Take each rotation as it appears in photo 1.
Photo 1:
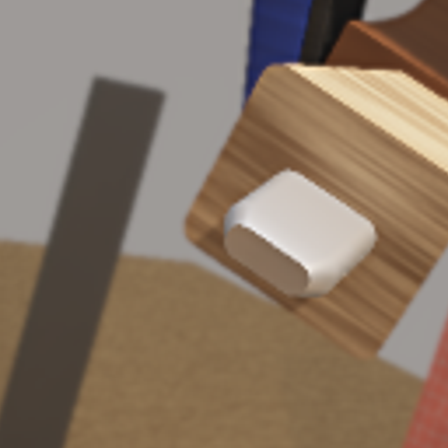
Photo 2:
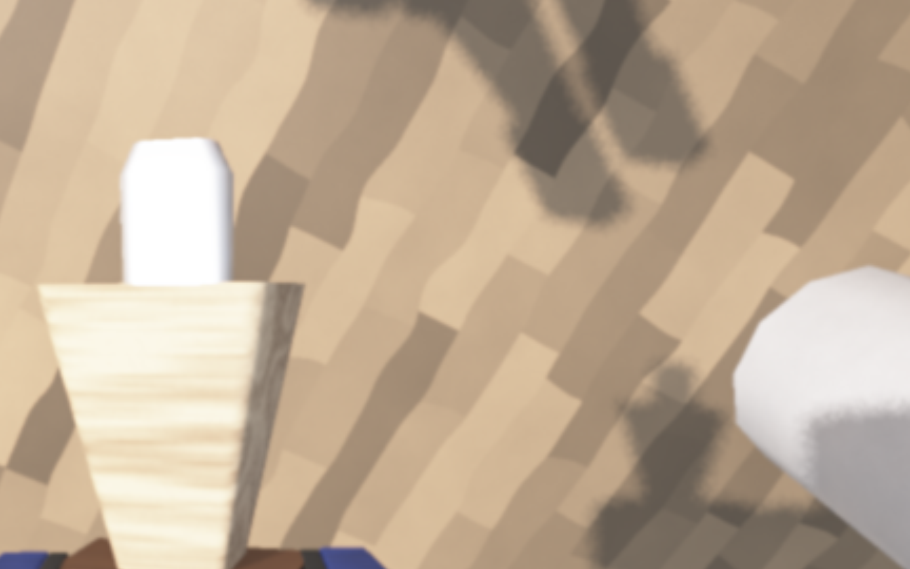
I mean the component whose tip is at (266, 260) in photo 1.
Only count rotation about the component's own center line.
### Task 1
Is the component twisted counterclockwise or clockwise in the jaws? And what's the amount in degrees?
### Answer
16° clockwise

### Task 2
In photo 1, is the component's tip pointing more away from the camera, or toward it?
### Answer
Toward

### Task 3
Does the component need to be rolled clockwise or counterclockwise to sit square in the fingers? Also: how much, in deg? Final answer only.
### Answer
16° counterclockwise
